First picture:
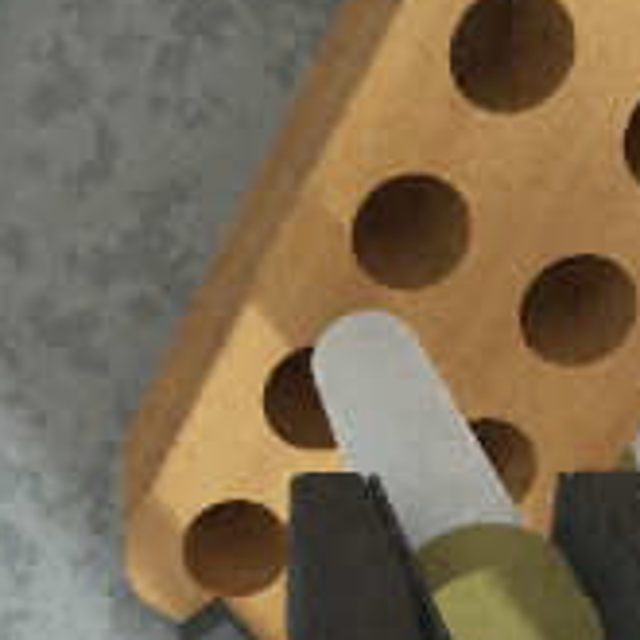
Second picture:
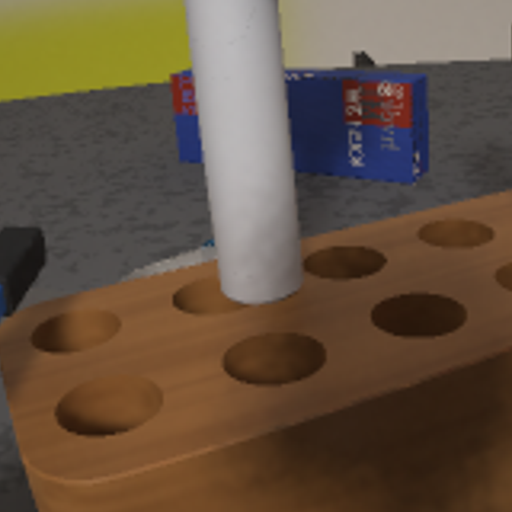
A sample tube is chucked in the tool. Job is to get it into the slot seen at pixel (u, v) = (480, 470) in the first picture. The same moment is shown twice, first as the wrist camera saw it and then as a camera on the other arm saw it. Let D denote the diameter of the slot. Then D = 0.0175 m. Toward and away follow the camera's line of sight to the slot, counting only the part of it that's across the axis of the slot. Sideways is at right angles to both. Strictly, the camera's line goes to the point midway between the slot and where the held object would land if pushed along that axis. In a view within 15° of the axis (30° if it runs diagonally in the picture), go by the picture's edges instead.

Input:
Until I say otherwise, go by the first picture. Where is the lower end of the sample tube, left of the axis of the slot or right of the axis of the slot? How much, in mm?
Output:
6.9 mm left
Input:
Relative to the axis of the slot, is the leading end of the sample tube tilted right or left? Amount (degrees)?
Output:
1° right
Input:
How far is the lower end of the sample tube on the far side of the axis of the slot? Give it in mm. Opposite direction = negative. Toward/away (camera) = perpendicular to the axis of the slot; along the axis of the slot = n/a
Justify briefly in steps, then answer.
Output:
The first picture: leading end at [365, 359], slot at [480, 470]
The second picture: leading end at [262, 287], slot at [274, 357]
Let g be the gap along the axis, d the offset away from the first picture's camera, and s the offset to the right in the first picture
s ≈ -6.9 mm
In the first picture it looks -22.7 mm out along the axis: 0.47 g + 0.88 d + 0.03 s = -22.7
In the second picture it looks 13.8 mm out along the axis: 0.87 g - 0.49 d - 0.11 s = 13.8
Solving: g = 0.5 mm, d = -25.8 mm
=> -25.8
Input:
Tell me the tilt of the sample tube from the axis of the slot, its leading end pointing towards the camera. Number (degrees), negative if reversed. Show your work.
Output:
Leading end at [365, 359]
50 mm back along its center line: [436, 511]
If it were straight, that would be at [437, 501]
The difference has a component of 8.9 px farther from the camera
At about 7.68 px/mm, that's 8.9 / 7.68 = 1.2 mm
Its tail end leans asin(1.2 / 50) = 1° that way, so its leading end points closer to the camera
=> 1
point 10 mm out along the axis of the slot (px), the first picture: [497, 497]
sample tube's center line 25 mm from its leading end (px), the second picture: [248, 165]
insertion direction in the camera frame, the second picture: [0.06, 0.92, 0.40]
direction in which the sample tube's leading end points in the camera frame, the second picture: [0.08, 0.91, 0.41]
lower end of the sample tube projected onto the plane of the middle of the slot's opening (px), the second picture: [263, 289]
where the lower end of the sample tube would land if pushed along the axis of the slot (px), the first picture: [364, 358]
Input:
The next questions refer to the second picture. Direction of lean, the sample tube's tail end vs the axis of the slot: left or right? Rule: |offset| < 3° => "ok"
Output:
ok
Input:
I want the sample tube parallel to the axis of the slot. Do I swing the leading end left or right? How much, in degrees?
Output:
1° left
